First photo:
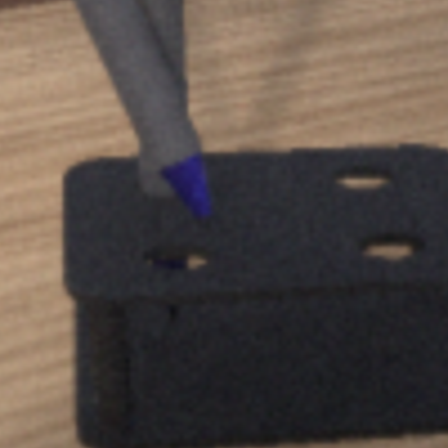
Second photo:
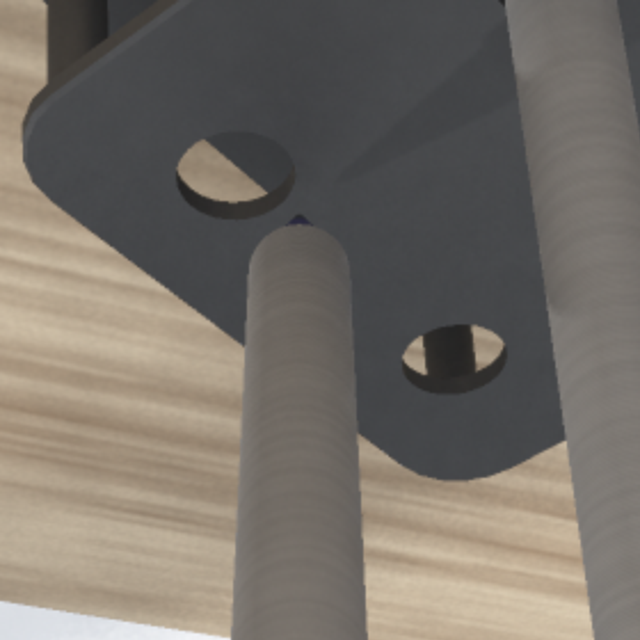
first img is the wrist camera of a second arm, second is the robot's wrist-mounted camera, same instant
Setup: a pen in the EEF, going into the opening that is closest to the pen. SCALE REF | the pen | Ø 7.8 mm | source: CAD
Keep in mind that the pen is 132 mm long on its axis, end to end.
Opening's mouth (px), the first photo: (177, 255)
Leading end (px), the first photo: (213, 233)
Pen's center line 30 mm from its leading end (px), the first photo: (120, 33)
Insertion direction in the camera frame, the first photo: [-0.02, 0.90, 0.43]
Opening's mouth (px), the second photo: (235, 176)
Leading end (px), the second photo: (299, 218)
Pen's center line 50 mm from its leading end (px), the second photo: (299, 520)
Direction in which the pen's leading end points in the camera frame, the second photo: [0.00, -0.62, 0.78]
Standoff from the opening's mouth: 2.2 mm
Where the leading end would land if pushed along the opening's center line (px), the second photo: (297, 198)
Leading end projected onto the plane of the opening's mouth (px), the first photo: (213, 248)

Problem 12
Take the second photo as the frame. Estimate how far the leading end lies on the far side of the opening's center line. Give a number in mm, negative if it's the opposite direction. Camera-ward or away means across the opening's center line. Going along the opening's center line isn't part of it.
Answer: 2.8

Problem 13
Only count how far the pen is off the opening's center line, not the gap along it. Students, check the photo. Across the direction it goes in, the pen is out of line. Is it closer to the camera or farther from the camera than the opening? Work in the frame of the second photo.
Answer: Farther

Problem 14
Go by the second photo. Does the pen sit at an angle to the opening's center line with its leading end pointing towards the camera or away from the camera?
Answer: Away

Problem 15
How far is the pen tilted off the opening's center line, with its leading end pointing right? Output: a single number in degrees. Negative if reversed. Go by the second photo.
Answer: 2.0

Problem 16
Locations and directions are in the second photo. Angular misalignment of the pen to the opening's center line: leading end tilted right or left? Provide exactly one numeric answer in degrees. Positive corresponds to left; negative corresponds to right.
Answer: -2.0
